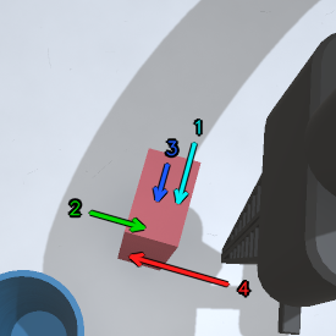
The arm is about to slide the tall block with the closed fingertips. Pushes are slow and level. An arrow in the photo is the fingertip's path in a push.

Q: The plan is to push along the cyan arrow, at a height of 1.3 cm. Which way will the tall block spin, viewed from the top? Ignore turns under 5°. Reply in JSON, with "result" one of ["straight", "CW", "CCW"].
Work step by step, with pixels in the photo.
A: The push goes from (194, 144) to (178, 201).
In the photo, it goes mostly down.
The center of mass is at (154, 215). Projected to the push's height, it's at (150, 225).
The push's line passes right of the center of mass.
Pushing down, right of the center of mass, turns it clockwise.
Answer: {"result": "CW"}
